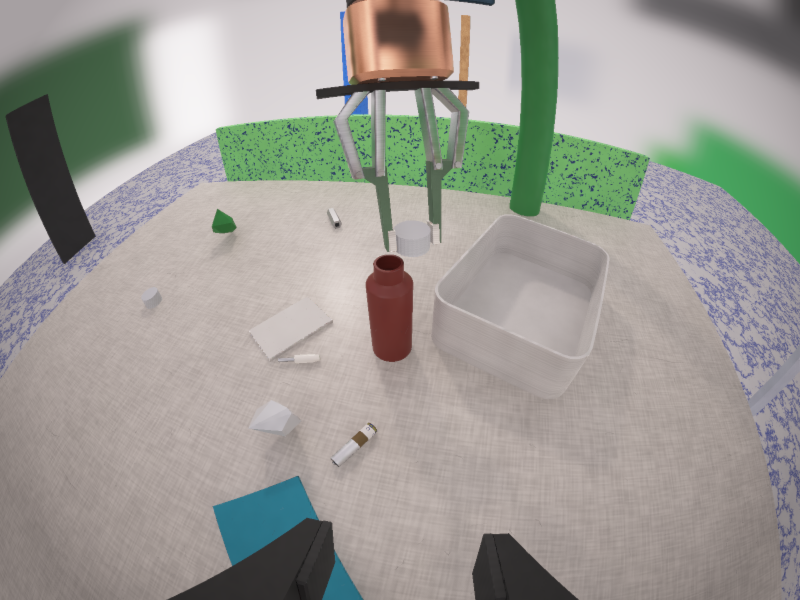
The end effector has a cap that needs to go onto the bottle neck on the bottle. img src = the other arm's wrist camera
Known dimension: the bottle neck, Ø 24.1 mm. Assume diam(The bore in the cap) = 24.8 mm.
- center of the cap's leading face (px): [412, 246]
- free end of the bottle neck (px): [388, 262]
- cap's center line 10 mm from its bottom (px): [412, 236]
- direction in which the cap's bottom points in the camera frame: [0.02, 0.74, 0.67]
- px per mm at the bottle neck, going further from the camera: 0.8
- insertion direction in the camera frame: [0.01, 0.76, 0.65]
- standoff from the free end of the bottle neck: 8 mm
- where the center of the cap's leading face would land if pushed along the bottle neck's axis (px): [411, 254]
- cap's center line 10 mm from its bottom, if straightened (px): [412, 235]
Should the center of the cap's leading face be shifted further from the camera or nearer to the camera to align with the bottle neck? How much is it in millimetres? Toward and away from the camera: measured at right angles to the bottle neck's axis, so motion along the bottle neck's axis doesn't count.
11 mm nearer
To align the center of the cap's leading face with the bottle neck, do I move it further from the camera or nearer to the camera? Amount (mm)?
11 mm nearer
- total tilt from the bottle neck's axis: 1.4 deg
